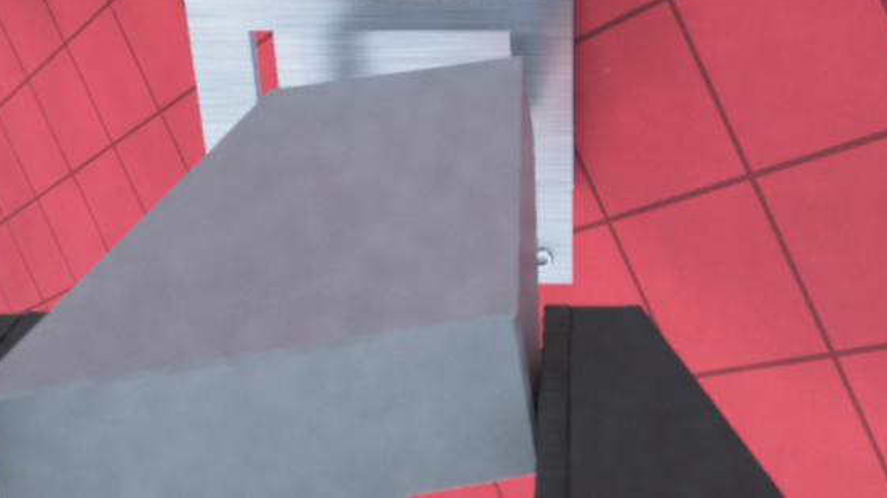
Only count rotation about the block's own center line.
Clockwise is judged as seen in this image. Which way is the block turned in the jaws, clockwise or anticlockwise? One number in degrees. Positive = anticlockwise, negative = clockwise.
+7
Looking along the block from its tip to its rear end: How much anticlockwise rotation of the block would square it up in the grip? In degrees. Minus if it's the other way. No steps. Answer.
+7
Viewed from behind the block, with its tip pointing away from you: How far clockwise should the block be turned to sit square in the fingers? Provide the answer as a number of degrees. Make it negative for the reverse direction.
+7
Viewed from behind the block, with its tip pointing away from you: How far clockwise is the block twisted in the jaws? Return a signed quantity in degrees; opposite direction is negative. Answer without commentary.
-7
